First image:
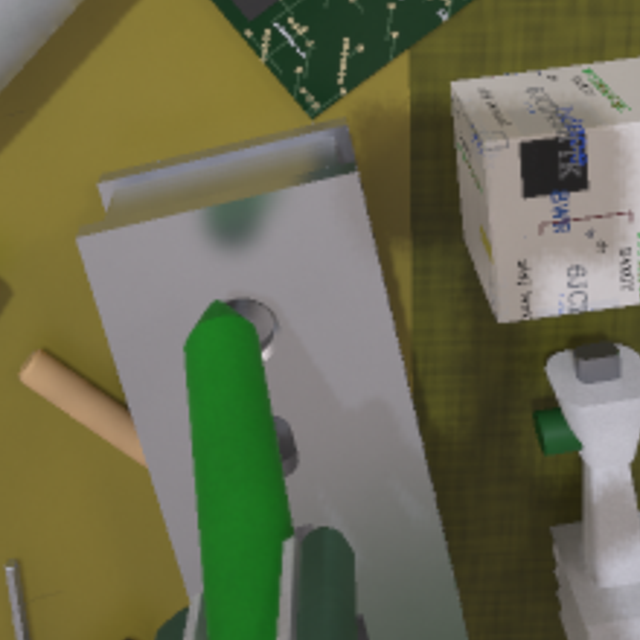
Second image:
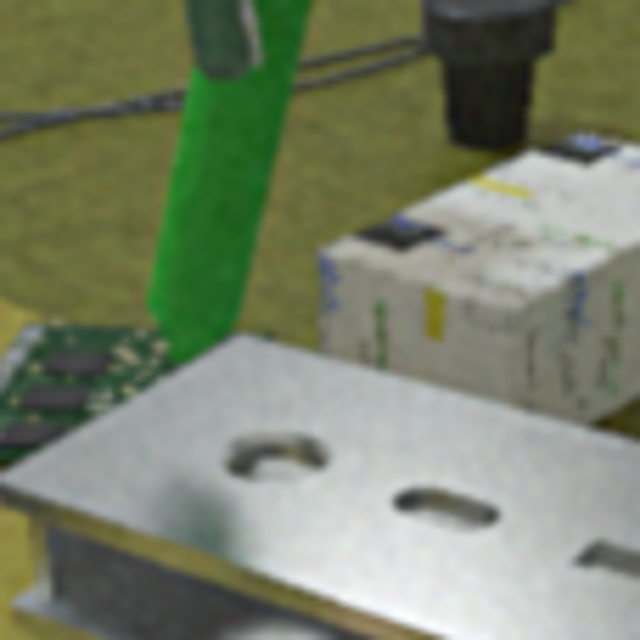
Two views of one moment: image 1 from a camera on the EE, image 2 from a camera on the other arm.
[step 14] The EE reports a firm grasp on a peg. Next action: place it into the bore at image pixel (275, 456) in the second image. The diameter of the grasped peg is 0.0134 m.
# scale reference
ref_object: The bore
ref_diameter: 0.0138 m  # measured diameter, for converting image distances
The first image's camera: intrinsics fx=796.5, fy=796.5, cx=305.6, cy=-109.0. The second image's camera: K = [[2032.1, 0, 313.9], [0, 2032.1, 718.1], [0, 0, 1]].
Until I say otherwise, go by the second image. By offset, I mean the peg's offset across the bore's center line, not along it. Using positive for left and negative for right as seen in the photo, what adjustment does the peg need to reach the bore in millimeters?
-12.4 mm
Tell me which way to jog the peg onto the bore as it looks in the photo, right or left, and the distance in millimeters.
Right, 12.4 millimeters
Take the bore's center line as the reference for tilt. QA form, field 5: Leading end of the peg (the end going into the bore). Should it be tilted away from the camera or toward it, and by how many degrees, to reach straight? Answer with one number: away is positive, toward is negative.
-3°
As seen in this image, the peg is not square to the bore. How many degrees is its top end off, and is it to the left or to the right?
15 degrees, to the right
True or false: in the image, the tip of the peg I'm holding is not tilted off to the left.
False
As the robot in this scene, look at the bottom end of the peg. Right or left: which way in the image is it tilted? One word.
left
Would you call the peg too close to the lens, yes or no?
No
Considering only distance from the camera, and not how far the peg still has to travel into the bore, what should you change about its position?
Move it closer to the camera
